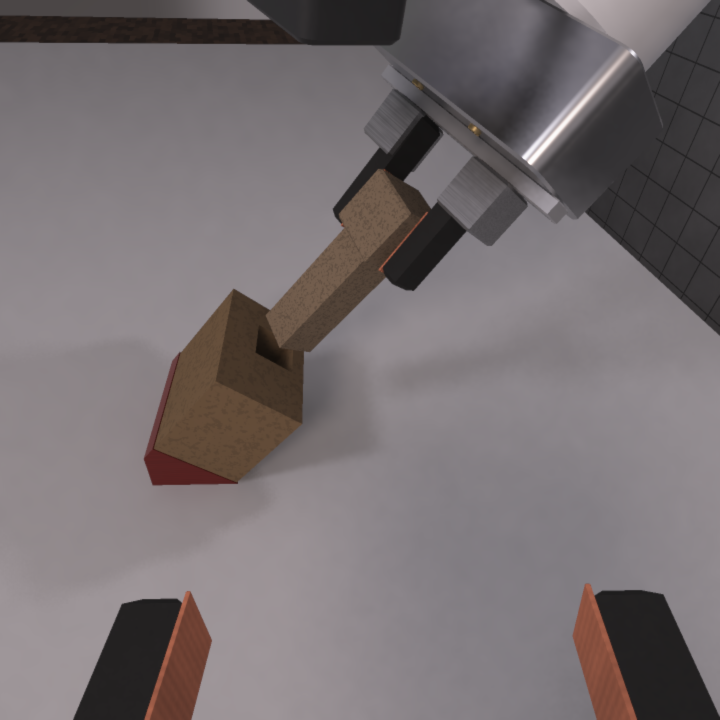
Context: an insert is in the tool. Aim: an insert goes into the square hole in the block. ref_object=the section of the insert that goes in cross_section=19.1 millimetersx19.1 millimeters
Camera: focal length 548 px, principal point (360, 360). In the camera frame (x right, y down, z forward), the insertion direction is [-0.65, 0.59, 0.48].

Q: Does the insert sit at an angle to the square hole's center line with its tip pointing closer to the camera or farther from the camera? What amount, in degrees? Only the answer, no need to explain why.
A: 0°
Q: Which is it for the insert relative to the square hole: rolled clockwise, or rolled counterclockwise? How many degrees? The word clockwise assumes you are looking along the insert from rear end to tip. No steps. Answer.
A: Counterclockwise, 28°
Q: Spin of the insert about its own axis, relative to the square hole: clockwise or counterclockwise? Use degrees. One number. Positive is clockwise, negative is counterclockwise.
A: -28
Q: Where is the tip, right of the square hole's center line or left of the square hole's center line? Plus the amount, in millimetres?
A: 0 mm
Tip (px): (288, 334)
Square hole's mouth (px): (275, 348)
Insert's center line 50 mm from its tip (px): (356, 262)
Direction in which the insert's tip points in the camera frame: [-0.65, 0.59, 0.48]
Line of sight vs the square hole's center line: 56°
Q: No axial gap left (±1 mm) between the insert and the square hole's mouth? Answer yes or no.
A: No
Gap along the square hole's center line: 11 mm
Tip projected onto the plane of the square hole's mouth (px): (275, 347)
